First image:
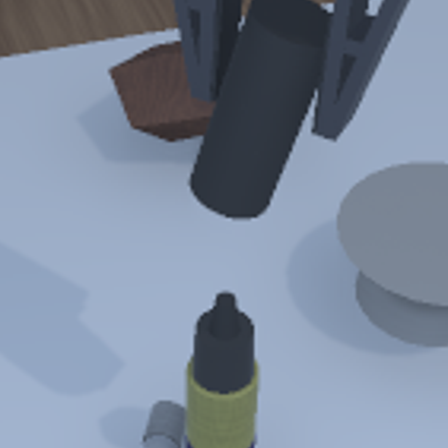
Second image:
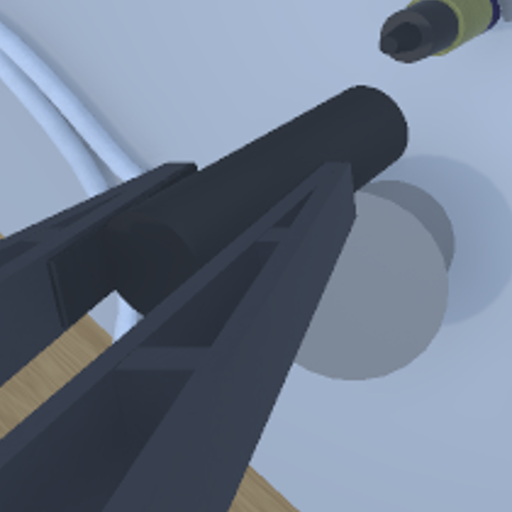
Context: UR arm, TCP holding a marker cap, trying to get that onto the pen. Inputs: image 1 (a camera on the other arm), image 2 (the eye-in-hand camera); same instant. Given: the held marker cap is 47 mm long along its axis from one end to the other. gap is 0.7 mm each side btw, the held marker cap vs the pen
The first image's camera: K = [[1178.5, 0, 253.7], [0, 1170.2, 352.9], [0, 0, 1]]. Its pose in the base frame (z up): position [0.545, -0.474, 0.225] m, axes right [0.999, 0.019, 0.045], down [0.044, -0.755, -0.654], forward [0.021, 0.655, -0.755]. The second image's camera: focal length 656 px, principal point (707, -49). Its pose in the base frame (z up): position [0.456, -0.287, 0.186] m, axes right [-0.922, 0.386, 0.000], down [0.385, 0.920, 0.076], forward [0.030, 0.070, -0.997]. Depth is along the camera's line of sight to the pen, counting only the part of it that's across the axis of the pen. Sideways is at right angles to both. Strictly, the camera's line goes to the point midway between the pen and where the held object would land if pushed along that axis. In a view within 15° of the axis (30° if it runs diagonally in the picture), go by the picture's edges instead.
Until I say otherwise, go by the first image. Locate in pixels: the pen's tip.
(225, 298)
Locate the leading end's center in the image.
(229, 191)
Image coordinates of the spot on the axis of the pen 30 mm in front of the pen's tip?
(229, 202)
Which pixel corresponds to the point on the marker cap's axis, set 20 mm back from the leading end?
(255, 122)
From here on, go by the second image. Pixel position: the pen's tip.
(387, 45)
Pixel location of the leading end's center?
(370, 125)
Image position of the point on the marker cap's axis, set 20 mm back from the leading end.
(296, 174)
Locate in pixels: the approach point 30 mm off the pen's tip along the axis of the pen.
(316, 78)
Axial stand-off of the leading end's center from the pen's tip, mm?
20.6 mm
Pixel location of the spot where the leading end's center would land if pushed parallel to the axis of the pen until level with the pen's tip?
(413, 97)
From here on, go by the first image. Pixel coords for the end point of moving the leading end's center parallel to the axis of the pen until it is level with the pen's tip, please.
(227, 255)
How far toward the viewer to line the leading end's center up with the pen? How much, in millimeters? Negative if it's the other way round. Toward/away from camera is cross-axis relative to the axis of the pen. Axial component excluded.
+14.4
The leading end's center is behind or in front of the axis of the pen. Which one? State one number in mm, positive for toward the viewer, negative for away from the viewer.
-14.4
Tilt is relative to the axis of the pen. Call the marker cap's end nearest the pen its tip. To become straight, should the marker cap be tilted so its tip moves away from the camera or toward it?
It should be tilted so its tip moves away from the camera.
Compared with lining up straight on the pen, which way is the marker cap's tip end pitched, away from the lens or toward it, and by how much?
Toward the lens, 2.2°
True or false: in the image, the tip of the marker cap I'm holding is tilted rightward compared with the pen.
False
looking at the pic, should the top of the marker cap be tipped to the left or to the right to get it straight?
left
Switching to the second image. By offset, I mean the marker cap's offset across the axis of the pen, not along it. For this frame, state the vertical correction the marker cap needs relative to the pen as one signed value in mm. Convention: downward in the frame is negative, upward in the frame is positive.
+14.3 mm
